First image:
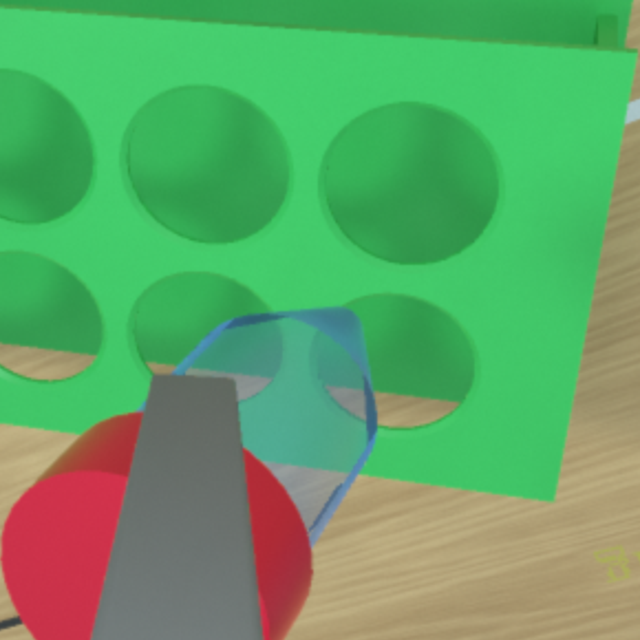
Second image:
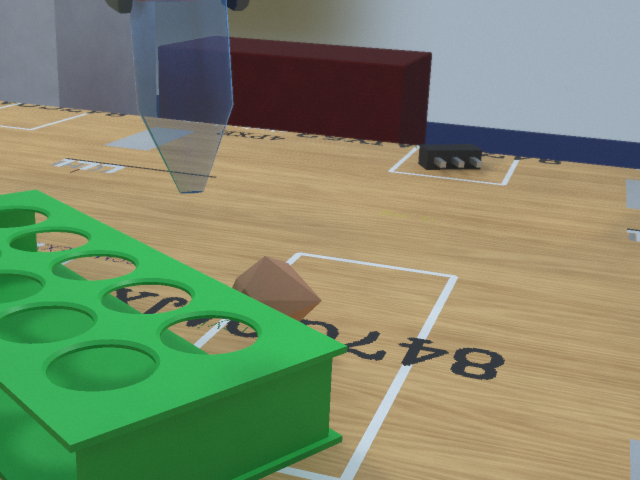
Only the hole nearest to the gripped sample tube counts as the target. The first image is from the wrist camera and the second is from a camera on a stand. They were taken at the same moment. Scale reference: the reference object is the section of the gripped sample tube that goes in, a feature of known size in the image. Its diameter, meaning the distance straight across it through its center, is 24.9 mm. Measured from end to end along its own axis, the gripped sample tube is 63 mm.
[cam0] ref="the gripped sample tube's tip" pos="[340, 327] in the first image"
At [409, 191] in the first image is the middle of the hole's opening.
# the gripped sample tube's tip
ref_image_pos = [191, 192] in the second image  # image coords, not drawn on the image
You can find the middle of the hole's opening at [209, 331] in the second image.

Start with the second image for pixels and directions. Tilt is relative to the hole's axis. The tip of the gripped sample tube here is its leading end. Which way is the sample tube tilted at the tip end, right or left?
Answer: Right
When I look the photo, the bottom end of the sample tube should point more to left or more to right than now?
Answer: left
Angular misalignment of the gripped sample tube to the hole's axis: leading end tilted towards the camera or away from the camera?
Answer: towards
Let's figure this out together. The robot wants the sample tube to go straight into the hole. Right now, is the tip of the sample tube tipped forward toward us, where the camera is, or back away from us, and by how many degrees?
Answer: Forward toward us, 10 degrees.
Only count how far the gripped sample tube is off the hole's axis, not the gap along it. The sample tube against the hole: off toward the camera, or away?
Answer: away
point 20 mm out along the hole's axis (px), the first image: [393, 249]
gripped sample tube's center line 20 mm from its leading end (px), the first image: [286, 396]
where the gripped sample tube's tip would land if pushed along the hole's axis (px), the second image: [192, 328]
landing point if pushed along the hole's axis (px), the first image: [379, 202]
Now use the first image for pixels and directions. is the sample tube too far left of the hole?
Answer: yes
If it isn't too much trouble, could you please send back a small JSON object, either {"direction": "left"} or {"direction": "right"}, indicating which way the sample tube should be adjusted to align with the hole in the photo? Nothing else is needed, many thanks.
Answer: {"direction": "right"}
